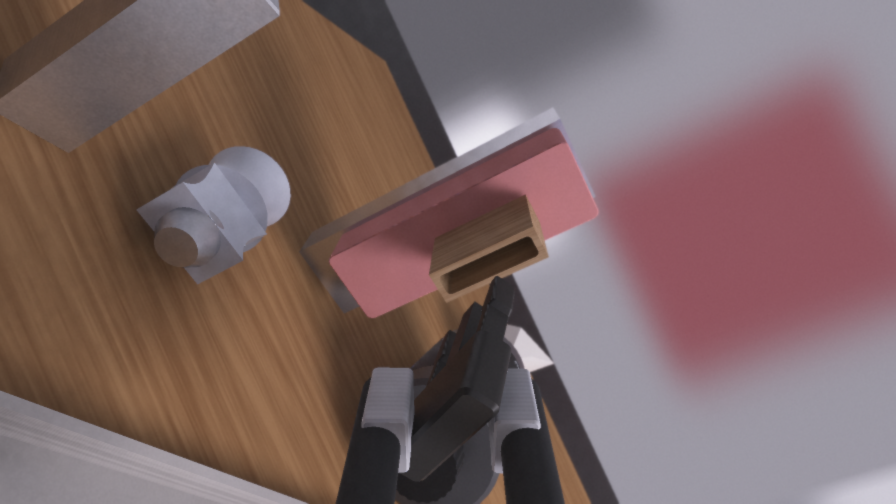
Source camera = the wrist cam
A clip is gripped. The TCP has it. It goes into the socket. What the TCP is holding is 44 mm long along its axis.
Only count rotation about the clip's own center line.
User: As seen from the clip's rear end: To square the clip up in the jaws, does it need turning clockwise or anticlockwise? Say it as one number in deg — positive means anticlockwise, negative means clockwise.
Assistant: +31
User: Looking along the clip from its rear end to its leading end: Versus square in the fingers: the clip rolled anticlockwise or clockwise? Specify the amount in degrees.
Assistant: Clockwise, 31°
